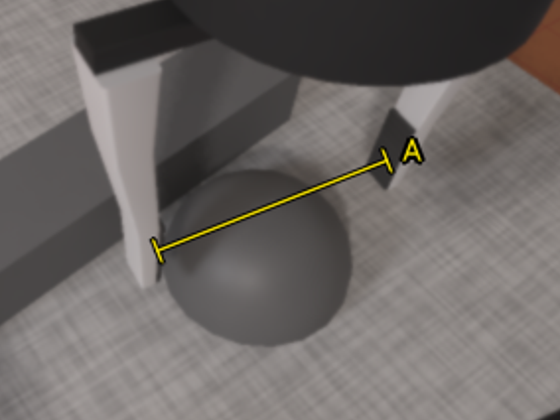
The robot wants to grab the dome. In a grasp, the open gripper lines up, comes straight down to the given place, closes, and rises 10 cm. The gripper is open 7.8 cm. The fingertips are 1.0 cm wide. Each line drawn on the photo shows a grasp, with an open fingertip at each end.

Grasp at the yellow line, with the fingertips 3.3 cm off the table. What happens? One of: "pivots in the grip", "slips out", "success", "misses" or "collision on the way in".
misses
